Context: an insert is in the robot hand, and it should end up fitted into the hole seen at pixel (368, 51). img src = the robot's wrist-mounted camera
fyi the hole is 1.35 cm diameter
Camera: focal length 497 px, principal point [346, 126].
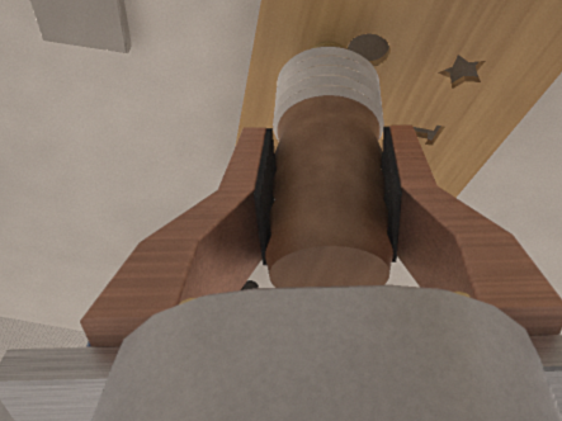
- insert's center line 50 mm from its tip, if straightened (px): [321, 189]
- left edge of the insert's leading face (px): [309, 56]
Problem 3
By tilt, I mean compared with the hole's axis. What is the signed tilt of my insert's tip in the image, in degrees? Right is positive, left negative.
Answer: -2°
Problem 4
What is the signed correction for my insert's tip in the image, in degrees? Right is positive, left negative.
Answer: 2°
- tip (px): [328, 56]
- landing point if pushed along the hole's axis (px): [328, 53]
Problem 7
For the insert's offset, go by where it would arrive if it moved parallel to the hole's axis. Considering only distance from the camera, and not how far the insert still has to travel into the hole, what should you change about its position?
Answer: Move it closer to the camera
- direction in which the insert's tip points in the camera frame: [-0.03, -0.73, 0.69]
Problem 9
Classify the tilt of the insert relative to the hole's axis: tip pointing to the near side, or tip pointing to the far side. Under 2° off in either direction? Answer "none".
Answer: far side
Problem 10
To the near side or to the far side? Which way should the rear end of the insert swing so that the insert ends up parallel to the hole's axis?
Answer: far side
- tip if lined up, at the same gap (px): [368, 53]
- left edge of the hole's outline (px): [347, 50]
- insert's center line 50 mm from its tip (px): [329, 182]
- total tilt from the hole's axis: 4°
